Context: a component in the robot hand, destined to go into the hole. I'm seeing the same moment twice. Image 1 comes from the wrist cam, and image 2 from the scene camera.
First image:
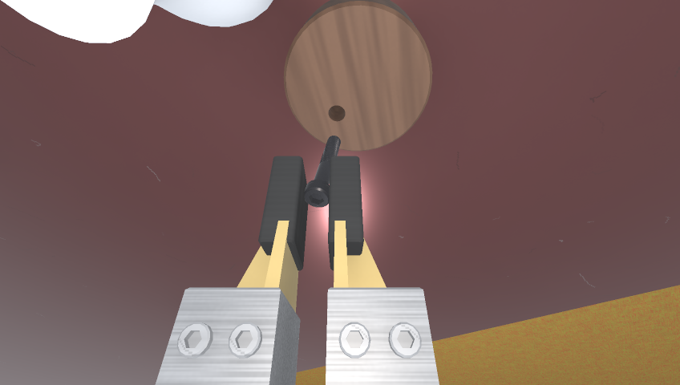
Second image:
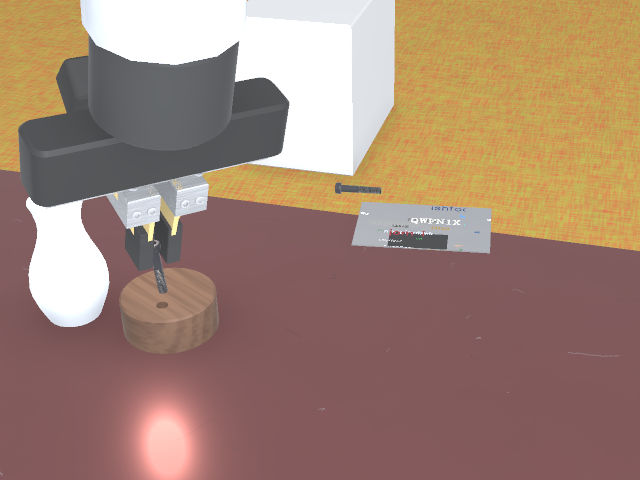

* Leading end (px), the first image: (334, 141)
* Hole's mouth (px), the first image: (336, 113)
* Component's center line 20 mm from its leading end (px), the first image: (323, 174)
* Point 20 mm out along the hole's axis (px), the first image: (332, 140)
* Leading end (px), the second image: (163, 291)
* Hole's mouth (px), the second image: (162, 305)
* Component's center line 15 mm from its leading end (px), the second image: (158, 268)
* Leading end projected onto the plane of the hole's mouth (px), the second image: (165, 309)
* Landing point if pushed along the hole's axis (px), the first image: (336, 125)
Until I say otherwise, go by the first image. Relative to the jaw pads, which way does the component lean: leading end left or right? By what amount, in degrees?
8° right
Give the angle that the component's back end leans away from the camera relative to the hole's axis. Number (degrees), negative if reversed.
+1
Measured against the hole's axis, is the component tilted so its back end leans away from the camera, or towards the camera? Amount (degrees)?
1° away
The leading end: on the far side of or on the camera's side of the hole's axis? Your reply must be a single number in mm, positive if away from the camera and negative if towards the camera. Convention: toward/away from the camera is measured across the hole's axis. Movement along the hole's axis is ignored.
+4.9
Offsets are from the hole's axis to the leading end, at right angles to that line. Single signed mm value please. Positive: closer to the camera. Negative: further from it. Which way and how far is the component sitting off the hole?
-4.9
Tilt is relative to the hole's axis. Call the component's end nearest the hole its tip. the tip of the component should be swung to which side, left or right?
left
